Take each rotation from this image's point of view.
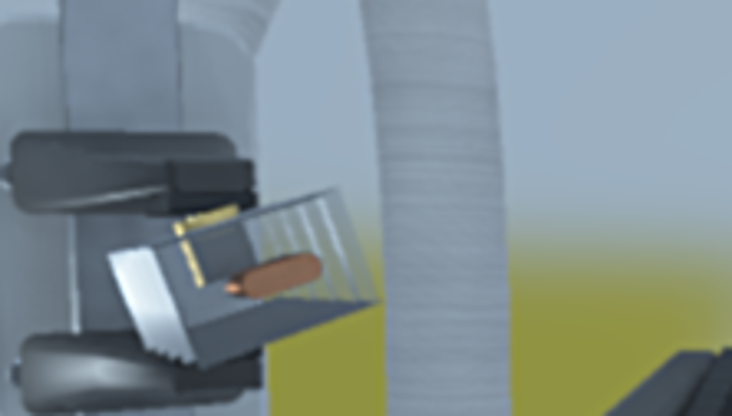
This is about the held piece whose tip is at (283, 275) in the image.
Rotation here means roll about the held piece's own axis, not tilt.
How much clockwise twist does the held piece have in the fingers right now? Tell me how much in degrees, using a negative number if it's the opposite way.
-18
